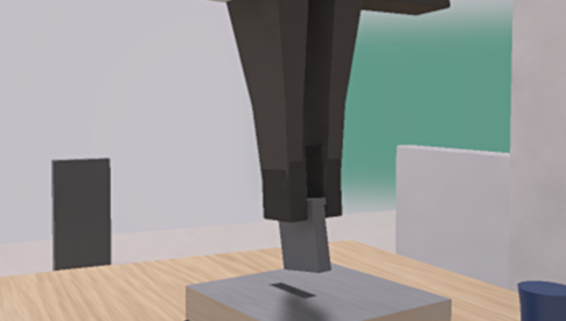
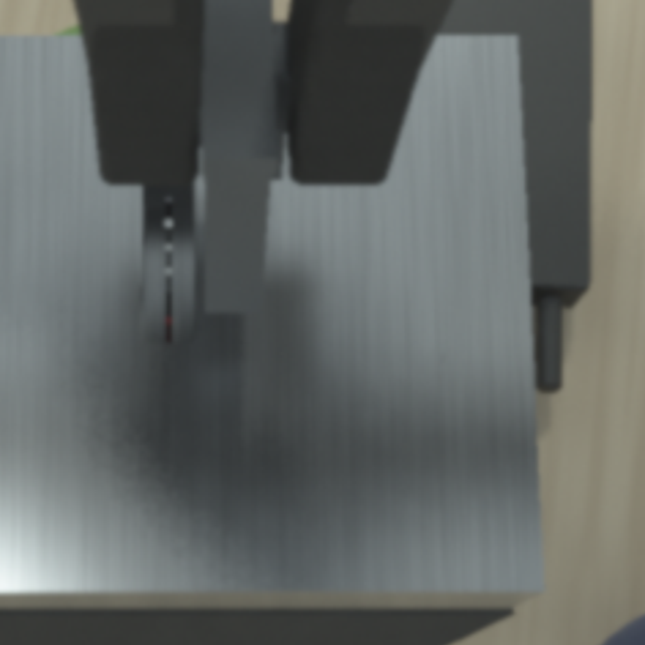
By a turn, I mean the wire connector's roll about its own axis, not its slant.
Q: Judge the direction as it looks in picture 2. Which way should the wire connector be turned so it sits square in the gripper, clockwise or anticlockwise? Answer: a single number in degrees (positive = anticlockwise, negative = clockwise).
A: 0

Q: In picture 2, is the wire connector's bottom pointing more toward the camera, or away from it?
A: away

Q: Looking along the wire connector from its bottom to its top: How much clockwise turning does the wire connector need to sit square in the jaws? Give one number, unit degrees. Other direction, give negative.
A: 0
